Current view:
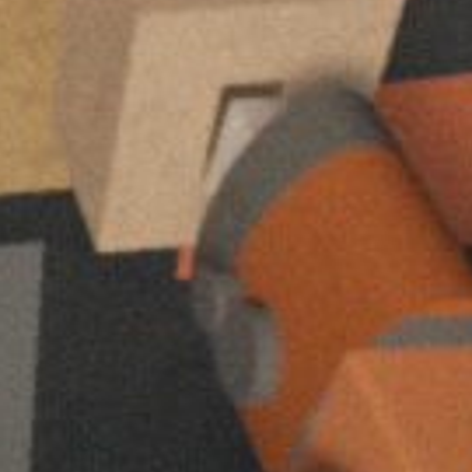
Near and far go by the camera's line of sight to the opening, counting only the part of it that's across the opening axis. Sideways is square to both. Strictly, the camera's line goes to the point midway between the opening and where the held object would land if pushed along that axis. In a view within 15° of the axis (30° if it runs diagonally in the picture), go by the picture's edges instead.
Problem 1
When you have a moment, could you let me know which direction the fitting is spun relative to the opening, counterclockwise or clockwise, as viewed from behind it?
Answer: Clockwise

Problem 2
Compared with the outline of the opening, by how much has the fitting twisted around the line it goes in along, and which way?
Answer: Clockwise, 4°.

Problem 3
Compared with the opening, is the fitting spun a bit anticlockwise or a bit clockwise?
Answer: clockwise
